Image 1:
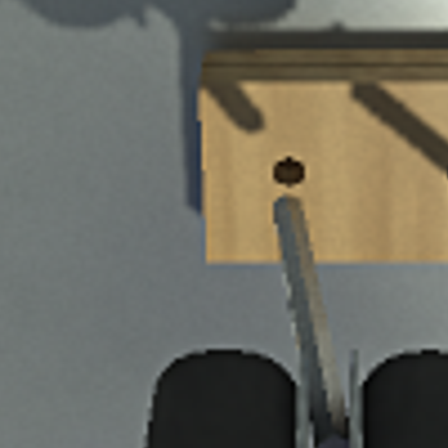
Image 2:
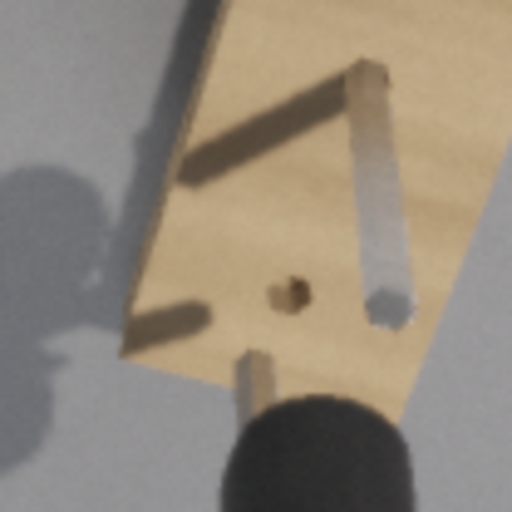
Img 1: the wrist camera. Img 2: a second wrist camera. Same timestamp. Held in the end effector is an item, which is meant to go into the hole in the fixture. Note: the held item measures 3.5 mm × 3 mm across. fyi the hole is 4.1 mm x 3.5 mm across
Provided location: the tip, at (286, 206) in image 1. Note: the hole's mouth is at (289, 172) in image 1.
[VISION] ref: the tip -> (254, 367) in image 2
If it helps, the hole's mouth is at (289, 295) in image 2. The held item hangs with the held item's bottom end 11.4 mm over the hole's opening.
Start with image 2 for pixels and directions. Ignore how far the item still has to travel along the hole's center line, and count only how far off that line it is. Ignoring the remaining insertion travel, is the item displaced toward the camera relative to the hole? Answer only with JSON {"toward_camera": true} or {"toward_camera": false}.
{"toward_camera": true}
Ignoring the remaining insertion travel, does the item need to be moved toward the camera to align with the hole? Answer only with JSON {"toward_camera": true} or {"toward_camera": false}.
{"toward_camera": false}
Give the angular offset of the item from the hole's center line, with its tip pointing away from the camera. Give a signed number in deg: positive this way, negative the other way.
7
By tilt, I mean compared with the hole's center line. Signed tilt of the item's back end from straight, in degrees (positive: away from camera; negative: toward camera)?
-7°
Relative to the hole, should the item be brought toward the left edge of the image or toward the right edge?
It should be brought toward the right edge.
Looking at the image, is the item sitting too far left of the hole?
Yes
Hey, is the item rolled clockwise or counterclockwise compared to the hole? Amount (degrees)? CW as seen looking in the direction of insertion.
Can't tell exactly from this view: probably between 11 deg clockwise and 20 deg counterclockwise. A closer look or another angle would help.
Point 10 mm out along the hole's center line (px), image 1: (286, 221)
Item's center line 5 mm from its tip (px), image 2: (257, 399)
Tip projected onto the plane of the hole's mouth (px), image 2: (255, 285)
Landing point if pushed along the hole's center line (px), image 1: (289, 150)
